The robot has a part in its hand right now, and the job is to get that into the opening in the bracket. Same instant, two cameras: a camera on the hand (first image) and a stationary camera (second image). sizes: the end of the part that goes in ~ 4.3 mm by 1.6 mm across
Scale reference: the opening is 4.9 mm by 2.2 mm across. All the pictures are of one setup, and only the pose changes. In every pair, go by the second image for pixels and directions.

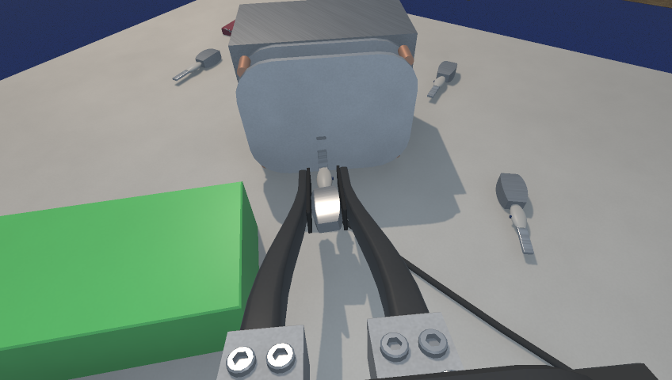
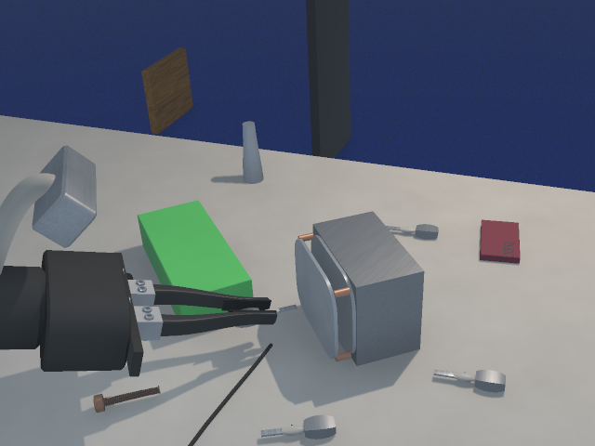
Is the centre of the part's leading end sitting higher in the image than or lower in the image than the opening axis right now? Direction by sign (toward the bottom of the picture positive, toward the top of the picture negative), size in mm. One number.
-1.4
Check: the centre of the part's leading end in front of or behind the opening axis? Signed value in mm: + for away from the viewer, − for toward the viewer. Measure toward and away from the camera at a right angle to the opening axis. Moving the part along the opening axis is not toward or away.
-1.0
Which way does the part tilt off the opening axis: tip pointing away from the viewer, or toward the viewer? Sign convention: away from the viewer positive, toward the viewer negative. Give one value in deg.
1

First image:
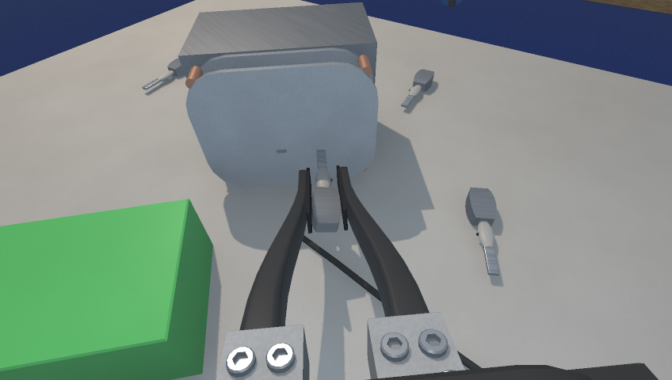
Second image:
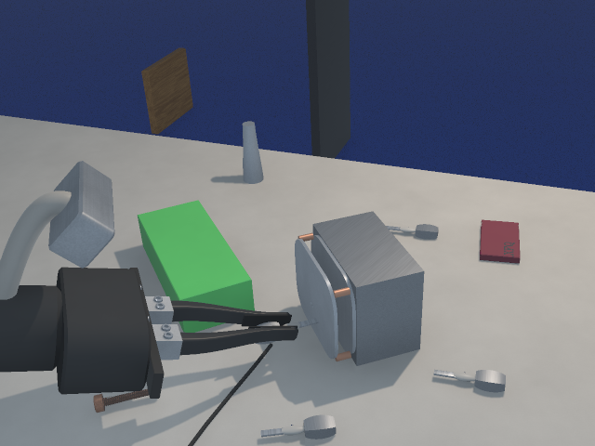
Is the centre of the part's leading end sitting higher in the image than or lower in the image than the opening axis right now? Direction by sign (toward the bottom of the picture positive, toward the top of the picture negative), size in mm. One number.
11.6
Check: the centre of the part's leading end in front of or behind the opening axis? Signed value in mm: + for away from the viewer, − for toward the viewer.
-15.1
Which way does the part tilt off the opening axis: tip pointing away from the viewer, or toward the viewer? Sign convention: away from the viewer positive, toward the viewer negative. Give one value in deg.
0

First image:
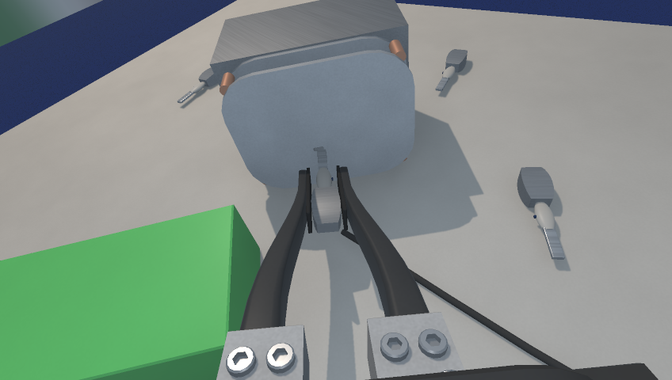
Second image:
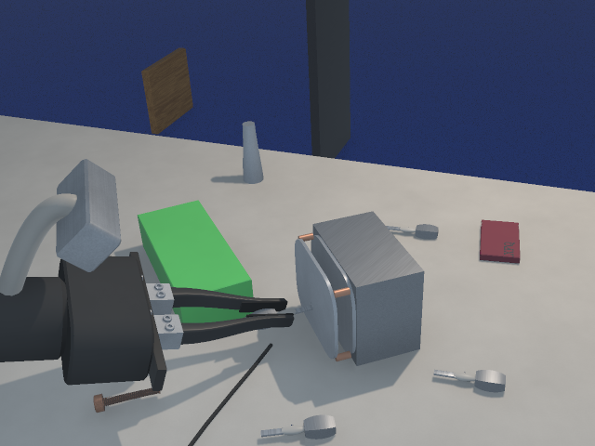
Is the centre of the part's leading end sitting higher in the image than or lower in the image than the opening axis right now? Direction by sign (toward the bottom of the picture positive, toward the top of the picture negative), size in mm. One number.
1.8
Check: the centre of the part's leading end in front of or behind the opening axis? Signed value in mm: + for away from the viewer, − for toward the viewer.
-0.1
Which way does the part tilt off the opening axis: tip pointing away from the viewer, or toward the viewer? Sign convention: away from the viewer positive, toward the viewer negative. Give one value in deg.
0
